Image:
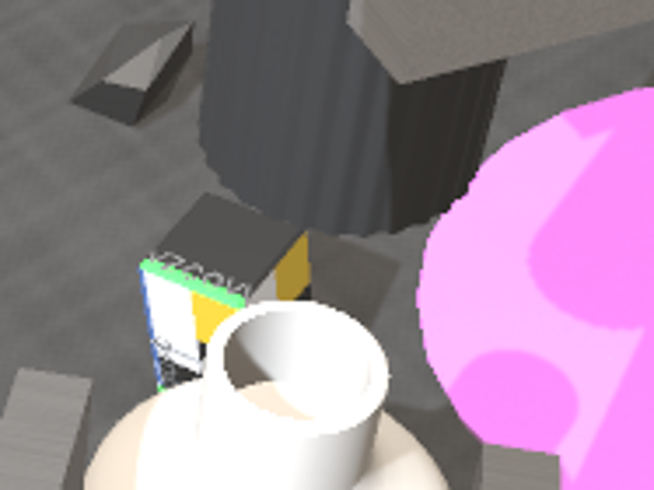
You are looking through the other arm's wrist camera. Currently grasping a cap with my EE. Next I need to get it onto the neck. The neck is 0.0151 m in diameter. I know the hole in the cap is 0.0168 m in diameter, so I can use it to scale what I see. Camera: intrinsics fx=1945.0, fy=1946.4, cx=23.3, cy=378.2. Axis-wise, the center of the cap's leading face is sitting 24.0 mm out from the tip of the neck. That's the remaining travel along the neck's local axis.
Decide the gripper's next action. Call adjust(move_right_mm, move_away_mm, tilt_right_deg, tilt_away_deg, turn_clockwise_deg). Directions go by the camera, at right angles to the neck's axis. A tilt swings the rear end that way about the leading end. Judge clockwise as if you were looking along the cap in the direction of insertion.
adjust(0.1, 0.0, 0, 0, 0)
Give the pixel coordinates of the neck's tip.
[297, 363]
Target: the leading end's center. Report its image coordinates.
[338, 139]
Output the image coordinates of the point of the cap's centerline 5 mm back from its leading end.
[348, 86]
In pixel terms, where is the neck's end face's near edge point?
[285, 430]
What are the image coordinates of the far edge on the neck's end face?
[309, 299]
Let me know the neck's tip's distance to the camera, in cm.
16.1 cm
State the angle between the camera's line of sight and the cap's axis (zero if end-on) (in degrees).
50°
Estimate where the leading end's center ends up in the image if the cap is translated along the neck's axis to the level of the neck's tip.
[296, 363]
